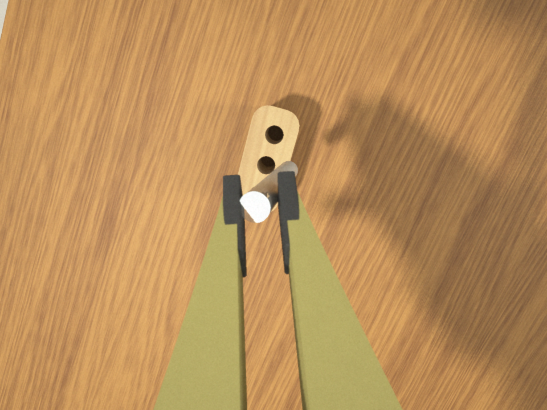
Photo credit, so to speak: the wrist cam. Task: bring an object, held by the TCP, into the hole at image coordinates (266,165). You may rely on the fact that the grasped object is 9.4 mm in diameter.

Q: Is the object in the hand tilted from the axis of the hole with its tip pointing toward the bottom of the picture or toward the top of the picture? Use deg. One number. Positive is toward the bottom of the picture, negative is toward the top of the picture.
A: -0.3
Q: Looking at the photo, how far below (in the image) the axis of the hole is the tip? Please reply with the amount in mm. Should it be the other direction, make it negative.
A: -1
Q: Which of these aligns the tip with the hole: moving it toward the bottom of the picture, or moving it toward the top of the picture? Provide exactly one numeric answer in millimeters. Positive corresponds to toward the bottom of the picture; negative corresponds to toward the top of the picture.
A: +1
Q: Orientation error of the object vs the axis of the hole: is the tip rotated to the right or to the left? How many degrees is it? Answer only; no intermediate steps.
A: right, 6.9°
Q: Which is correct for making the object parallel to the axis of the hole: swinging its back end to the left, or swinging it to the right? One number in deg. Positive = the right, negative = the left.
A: +6.9
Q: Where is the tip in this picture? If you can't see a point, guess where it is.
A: (288, 170)
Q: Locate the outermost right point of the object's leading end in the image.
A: (297, 170)
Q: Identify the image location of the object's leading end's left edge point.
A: (280, 169)
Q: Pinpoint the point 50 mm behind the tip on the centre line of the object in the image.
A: (273, 187)
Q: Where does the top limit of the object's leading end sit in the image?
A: (288, 161)
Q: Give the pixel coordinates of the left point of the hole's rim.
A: (257, 165)
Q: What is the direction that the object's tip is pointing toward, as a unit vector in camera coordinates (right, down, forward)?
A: [0.15, -0.22, 0.96]
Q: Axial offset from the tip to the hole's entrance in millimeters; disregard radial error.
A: Hard to tell from nearly end-on: about 16 to 40 mm. A look from the side would help.
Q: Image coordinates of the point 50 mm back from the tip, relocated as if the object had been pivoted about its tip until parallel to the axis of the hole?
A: (289, 186)
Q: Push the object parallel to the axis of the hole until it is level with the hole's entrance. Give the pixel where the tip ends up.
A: (288, 164)
